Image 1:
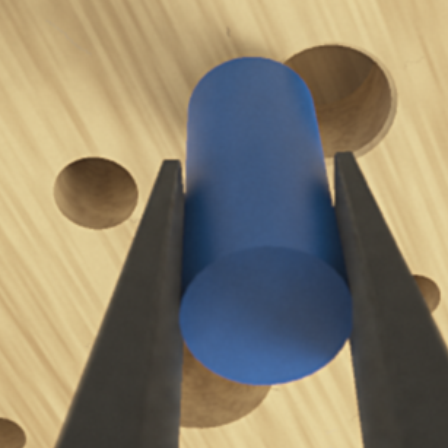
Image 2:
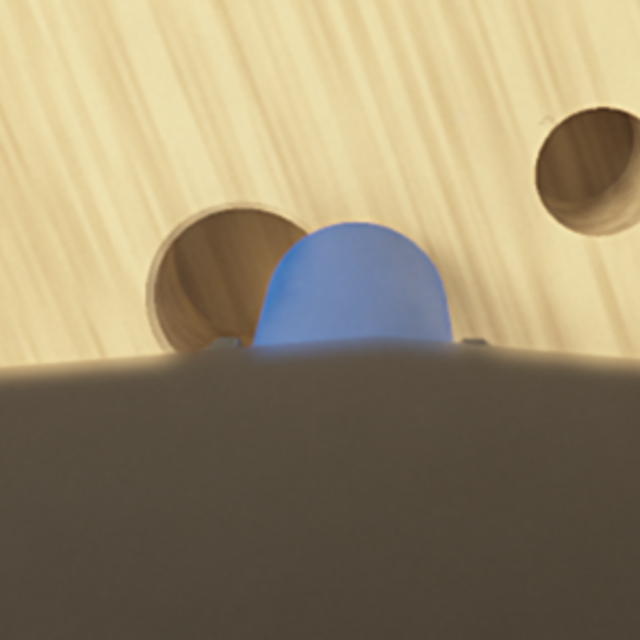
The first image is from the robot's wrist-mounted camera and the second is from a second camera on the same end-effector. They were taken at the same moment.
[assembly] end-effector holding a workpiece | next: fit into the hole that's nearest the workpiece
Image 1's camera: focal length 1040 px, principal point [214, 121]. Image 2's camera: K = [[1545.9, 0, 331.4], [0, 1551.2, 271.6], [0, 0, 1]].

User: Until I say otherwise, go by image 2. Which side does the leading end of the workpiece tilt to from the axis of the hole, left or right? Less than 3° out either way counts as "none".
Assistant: none
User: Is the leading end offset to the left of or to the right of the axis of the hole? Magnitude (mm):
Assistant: 13.3 mm right
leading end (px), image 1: [250, 114]
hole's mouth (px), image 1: [328, 105]
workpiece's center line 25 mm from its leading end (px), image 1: [256, 191]
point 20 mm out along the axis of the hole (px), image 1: [340, 163]
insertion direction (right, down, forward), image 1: [0.01, -0.46, 0.89]
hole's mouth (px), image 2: [244, 299]
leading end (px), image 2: [356, 310]
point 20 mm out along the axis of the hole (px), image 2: [230, 347]
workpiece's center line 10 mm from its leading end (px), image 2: [354, 334]
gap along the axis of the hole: 3.0 mm
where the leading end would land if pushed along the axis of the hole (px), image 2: [356, 304]
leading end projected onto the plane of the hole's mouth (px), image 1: [250, 106]
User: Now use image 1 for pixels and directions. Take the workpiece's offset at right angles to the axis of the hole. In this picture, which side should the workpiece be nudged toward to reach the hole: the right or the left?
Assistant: It should be nudged toward the right.
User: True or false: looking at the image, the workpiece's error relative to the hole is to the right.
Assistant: False
